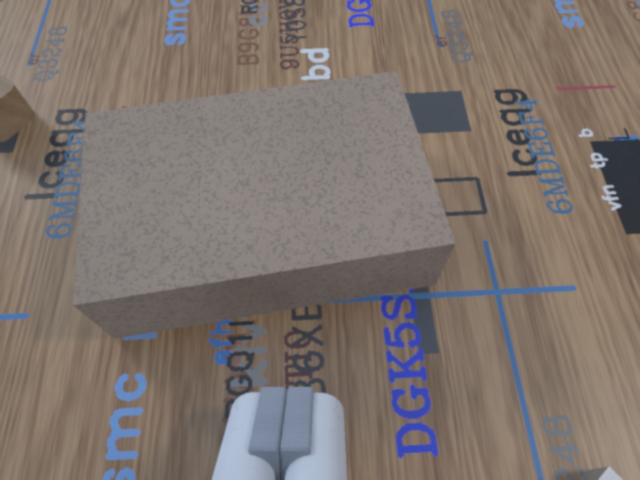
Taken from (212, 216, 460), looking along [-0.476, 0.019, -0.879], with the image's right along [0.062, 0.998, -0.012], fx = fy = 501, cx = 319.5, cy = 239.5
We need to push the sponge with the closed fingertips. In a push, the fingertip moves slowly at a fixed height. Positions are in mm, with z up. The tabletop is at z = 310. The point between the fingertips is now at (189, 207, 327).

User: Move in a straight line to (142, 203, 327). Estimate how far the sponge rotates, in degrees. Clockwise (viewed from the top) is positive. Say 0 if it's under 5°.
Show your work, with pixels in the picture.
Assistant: The push goes from (287, 411) to (267, 248).
In the picture, it goes mostly up.
The center of mass is at (261, 199). Projected to the push's height, it's at (260, 194).
The push's line passes through the center of mass.
Pushing up, through the center of mass, slides it with almost no turn.
Answer: 0

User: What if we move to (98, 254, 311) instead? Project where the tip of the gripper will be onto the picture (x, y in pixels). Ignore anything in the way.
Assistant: (408, 155)

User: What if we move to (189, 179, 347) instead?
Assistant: (149, 404)

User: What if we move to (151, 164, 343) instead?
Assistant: (111, 259)
